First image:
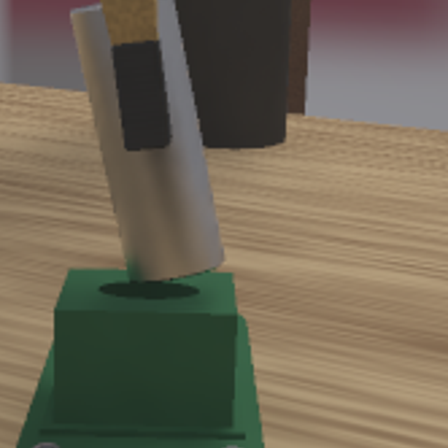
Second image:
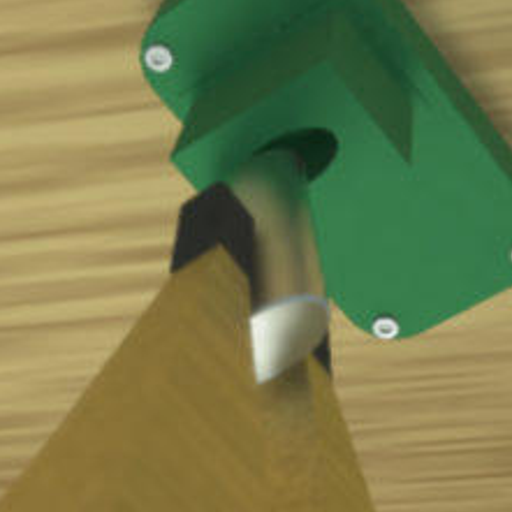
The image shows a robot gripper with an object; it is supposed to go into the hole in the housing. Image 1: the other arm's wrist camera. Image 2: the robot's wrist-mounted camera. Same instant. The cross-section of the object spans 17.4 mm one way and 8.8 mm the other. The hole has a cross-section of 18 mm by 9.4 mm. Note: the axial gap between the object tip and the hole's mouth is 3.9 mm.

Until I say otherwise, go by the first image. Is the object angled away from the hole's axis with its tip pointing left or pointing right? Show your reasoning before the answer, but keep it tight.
Tip at [177, 271]
20 mm back along its center line: [154, 162]
If it were straight, that would be at [181, 160]
The difference has a component of 26.2 px left
At about 5.84 px/mm, that's 26.2 / 5.84 = 4.5 mm
Its back end leans asin(4.5 / 20) = 13° that way, so its tip points right
Answer: Right
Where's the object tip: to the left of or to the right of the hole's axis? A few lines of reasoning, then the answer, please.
Tip at [177, 271], hole at [148, 289]
Gap along the axis ≈ 3.9 mm
Pushed straight in, it lands at [177, 292]
Its miss has a component of 28.3 px right
Scale that way ≈ 5.67 px/mm
Offset = 28.3 / 5.67 = 5.0 mm
Answer: Right
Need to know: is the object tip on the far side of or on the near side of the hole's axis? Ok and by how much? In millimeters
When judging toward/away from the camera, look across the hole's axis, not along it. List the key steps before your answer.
The first image: tip at [177, 271], hole at [148, 289]
The second image: tip at [254, 186], hole at [288, 163]
Let g be the gap along the axis, d the offset away from the first image's camera, and s the offset to the right in the first image
s ≈ 5.0 mm
In the first image it looks 3.2 mm out along the axis: 0.94 g + 0.33 d = 3.2
In the second image it looks -4.2 mm across the axis (right is positive): 0.77 d - 0.64 s = -4.2
Solving: g = 3.9 mm, d = -1.3 mm
Answer: 1.3 mm to the near side
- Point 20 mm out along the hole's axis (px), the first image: [151, 180]
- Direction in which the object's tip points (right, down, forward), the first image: [0.19, 0.96, 0.21]
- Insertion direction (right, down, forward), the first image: [-0.04, 0.98, 0.19]
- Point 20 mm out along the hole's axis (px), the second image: [271, 233]
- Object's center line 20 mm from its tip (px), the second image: [258, 241]
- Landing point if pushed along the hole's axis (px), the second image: [257, 173]
